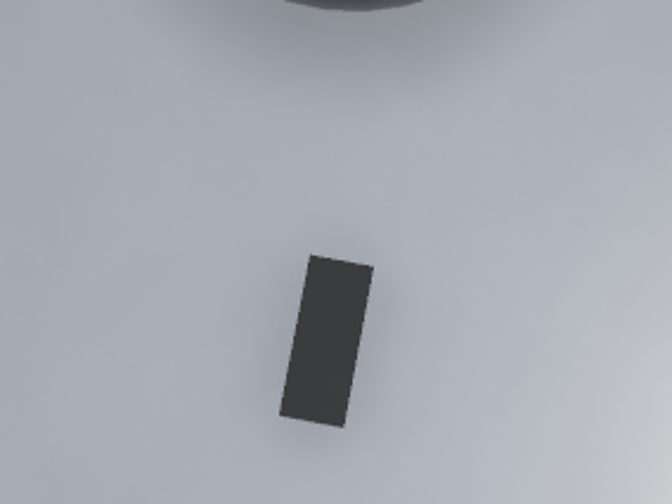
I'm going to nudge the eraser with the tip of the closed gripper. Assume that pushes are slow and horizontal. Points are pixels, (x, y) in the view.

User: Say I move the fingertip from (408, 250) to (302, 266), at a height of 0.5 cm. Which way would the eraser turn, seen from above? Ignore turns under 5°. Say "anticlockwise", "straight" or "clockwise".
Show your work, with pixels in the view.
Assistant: In the view, it goes mostly left.
The center of mass is at (326, 342).
The push's line passes above the center of mass.
Pushing left, above the center of mass, turns it counterclockwise.
Answer: anticlockwise
